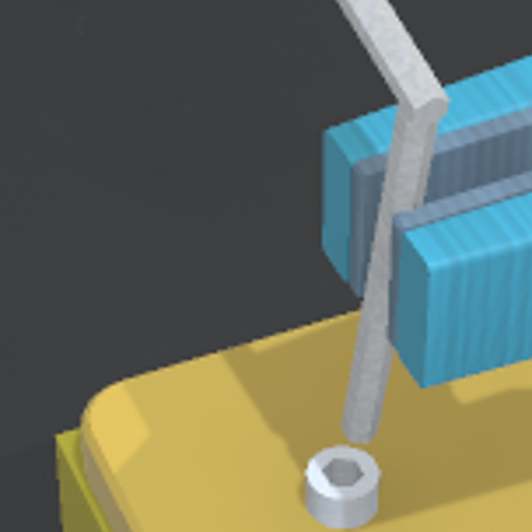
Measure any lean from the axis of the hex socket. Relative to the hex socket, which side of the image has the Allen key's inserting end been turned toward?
Left
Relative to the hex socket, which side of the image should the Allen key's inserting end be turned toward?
Right
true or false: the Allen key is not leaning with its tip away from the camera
false
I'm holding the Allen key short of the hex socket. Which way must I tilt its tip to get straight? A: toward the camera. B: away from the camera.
A
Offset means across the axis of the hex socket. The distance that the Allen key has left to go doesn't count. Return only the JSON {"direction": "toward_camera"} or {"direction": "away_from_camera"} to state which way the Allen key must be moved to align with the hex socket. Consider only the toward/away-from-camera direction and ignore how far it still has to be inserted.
{"direction": "toward_camera"}
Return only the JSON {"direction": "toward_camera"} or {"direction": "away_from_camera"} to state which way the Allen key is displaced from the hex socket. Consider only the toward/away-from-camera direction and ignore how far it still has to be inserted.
{"direction": "away_from_camera"}
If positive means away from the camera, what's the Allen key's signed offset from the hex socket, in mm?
+0.9 mm
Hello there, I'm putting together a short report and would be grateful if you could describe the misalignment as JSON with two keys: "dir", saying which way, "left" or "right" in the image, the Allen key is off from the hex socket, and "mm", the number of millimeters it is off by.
{"dir": "right", "mm": 1.7}
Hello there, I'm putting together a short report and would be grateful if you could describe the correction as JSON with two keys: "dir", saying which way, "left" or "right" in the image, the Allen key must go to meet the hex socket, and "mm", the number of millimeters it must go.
{"dir": "left", "mm": 1.7}
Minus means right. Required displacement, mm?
1.7 mm
